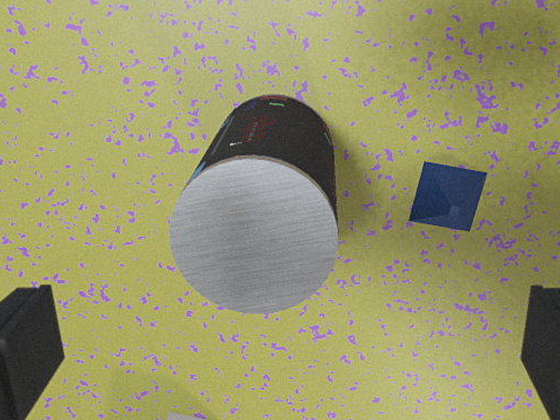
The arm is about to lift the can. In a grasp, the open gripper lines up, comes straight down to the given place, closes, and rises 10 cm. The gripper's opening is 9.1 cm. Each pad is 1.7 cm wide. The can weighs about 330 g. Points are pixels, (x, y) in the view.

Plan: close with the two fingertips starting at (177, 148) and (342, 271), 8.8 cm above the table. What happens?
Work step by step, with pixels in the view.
Way in: clear.
The fingers overlap it by 3.4 cm from their tips.
Width at the pads: 6.5 cm
Once gripped, the pads press on it head-on.
Weight: about 330 g
Center of mass: (266, 188), 0.1 cm horizontally from the middle of where it's gripped
The pads can hold that.
Answer: It's held firmly, and lifts cleanly.
